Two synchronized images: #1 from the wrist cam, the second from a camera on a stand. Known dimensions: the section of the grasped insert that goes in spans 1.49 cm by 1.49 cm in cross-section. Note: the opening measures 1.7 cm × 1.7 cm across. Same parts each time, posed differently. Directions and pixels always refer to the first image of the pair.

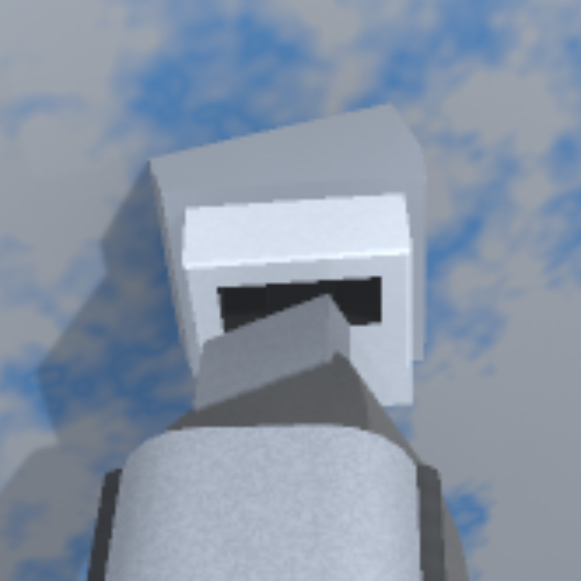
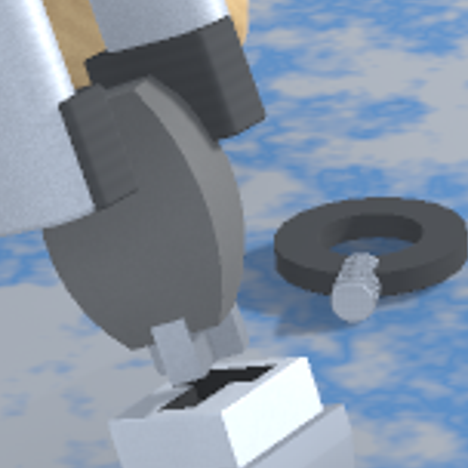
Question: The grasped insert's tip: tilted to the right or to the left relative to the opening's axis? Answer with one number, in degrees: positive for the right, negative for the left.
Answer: 4

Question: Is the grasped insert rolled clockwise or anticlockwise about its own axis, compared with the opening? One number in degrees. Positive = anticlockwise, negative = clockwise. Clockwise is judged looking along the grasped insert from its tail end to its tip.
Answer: 25
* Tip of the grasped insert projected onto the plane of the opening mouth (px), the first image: [298, 339]

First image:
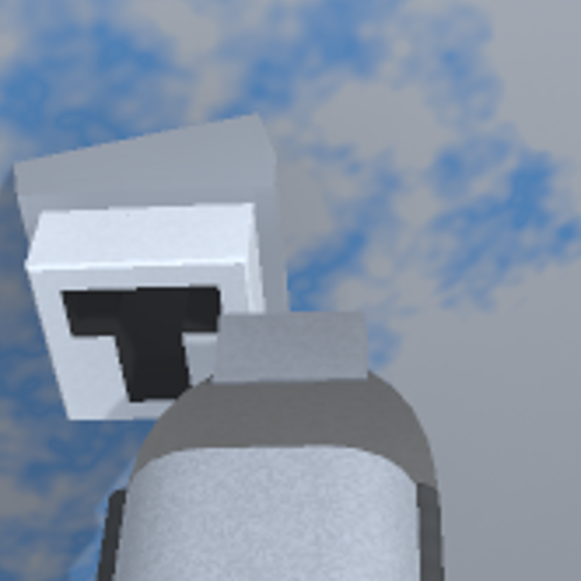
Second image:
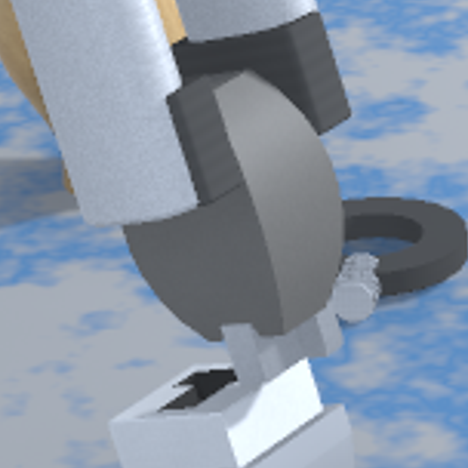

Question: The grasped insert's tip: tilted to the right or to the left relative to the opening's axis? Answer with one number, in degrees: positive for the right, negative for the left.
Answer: 0

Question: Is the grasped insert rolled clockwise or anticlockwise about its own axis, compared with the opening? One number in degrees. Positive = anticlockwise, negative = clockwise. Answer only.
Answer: 0
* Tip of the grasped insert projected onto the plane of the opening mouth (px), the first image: [298, 343]

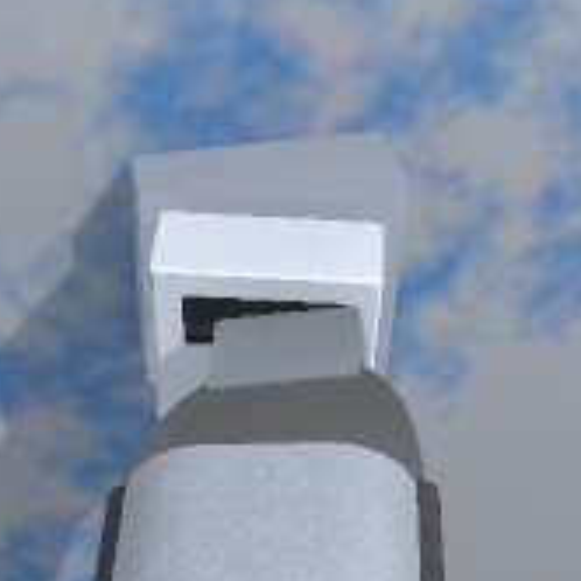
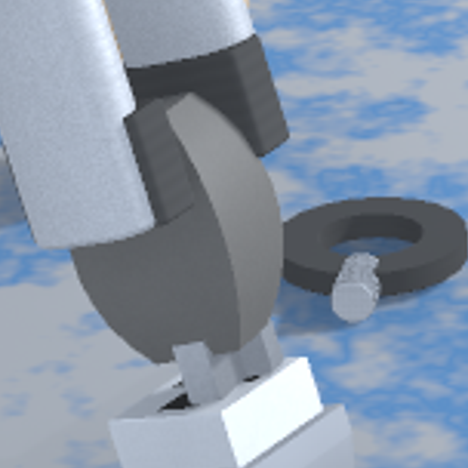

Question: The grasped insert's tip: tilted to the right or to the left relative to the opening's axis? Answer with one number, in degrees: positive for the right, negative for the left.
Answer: 0

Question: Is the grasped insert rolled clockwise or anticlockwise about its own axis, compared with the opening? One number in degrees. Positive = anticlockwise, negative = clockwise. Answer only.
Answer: 12
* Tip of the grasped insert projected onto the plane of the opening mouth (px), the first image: [299, 360]

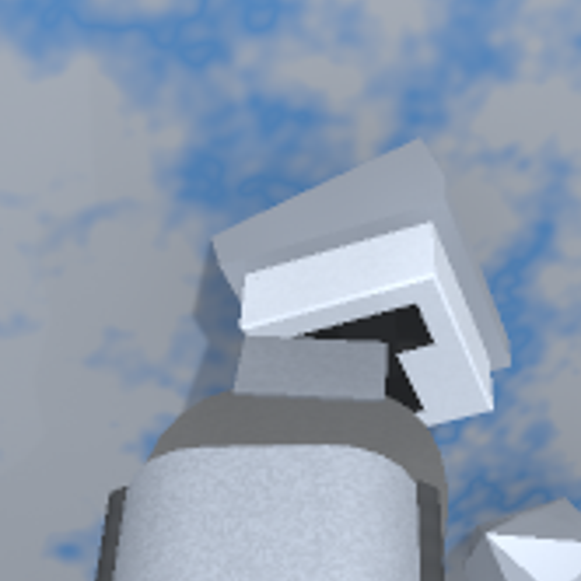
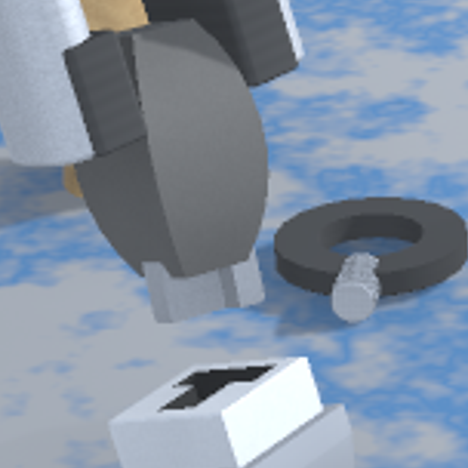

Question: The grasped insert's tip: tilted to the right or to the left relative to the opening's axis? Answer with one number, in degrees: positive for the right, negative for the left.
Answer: 3

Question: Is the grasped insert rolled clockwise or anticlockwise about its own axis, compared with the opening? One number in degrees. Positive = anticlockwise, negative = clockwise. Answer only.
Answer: -22
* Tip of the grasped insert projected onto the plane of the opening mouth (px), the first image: [318, 328]

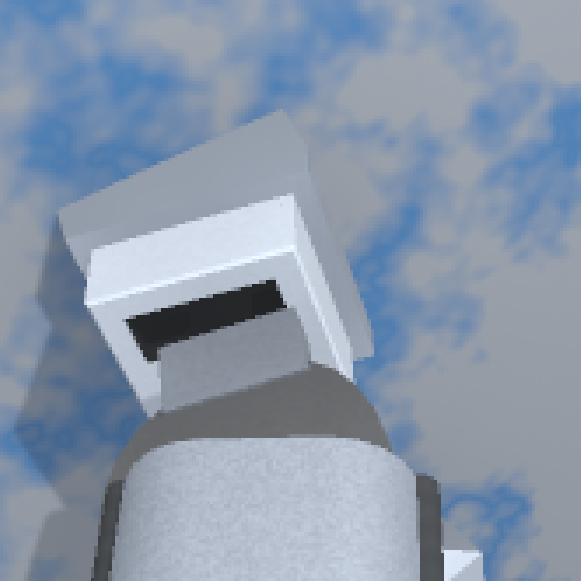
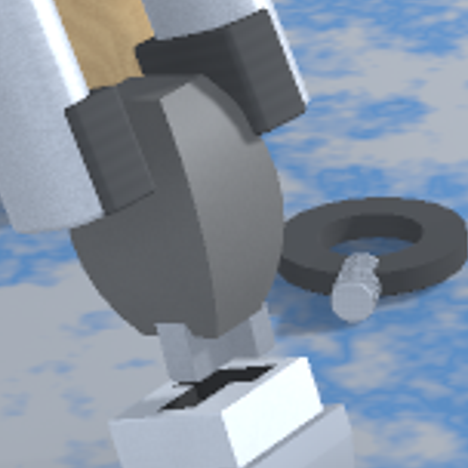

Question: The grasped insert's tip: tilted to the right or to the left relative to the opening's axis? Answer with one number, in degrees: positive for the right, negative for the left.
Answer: -5

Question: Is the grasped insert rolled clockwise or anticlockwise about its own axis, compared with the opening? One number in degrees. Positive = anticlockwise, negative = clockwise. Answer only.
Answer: -1
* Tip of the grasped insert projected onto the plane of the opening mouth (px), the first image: [247, 349]

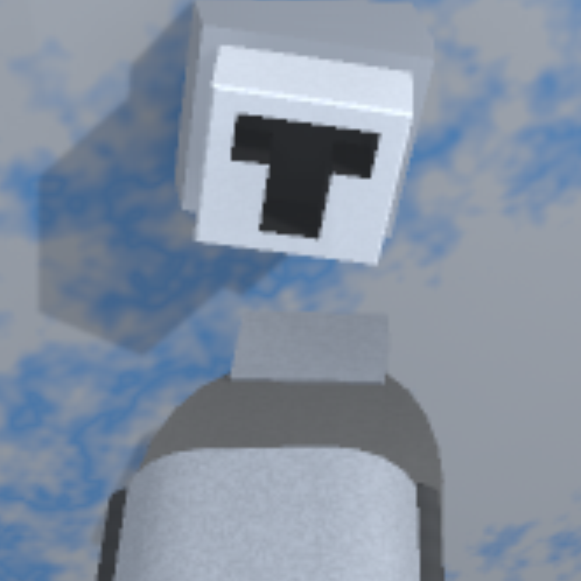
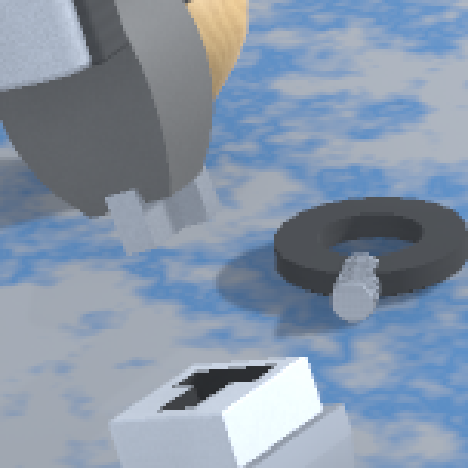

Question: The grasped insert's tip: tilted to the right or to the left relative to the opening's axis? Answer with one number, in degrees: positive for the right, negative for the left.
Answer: 4

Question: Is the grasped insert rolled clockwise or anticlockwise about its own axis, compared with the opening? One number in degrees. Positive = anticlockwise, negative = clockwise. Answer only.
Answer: 11
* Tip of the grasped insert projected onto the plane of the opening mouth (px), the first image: [326, 207]
